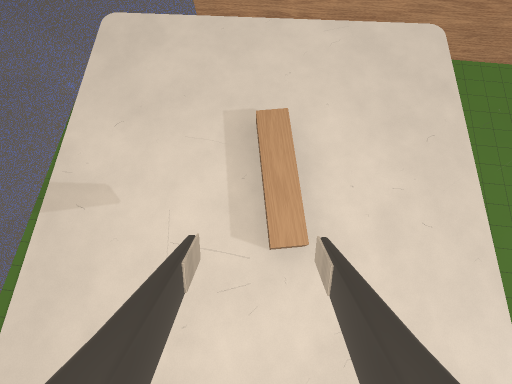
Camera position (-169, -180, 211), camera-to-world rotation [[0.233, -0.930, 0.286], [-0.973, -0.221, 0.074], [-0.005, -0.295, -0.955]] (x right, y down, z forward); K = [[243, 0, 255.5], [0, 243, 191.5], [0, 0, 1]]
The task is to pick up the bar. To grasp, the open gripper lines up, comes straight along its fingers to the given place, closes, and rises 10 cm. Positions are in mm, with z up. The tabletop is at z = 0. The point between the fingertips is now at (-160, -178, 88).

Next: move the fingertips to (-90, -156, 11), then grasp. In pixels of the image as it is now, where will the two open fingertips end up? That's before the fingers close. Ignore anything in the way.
(219, 169) and (284, 170)

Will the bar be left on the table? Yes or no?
Yes
